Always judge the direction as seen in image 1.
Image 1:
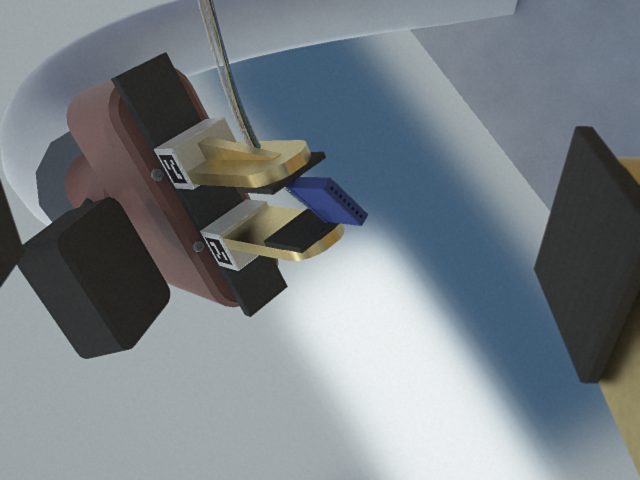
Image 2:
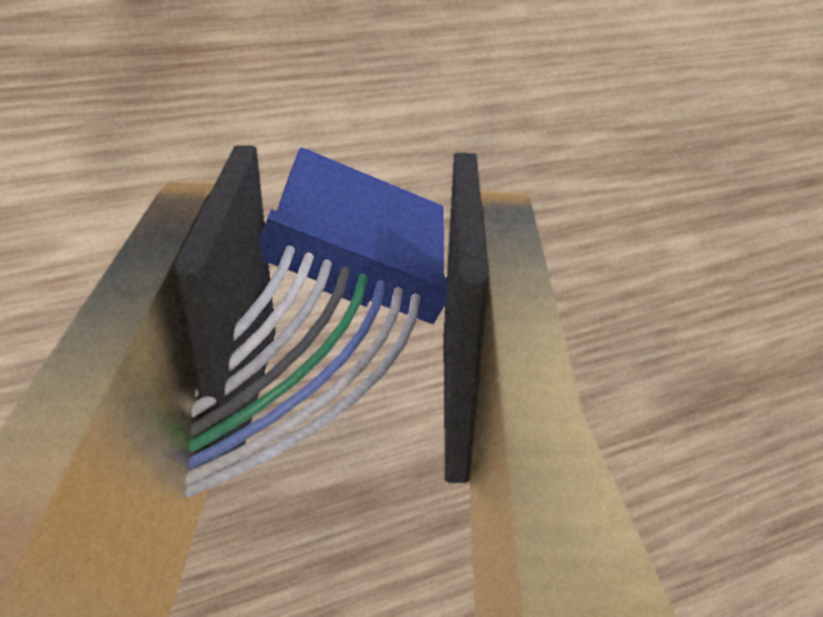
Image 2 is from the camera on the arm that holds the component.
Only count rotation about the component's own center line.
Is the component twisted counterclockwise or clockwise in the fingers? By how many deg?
23° counterclockwise

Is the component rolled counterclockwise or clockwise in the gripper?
counterclockwise
